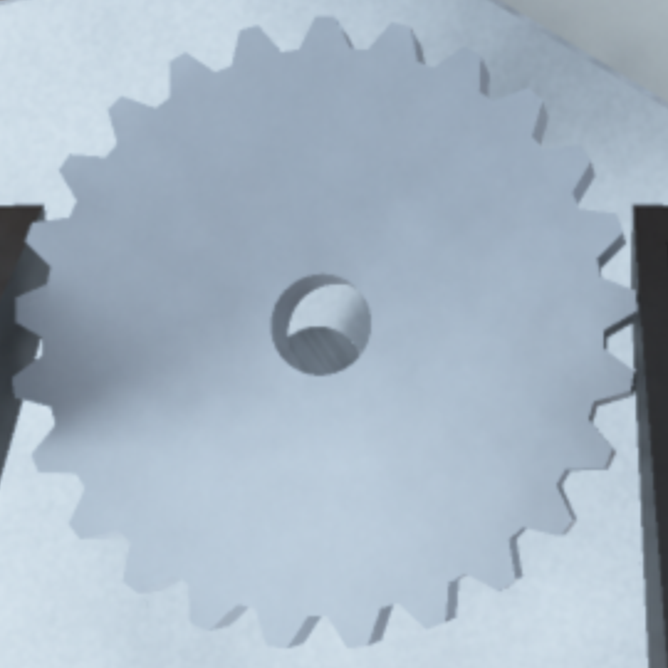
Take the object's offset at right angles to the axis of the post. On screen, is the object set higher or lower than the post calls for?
higher
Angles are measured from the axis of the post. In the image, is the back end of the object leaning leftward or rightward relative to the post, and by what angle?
Leftward, 3°
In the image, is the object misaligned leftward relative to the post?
No
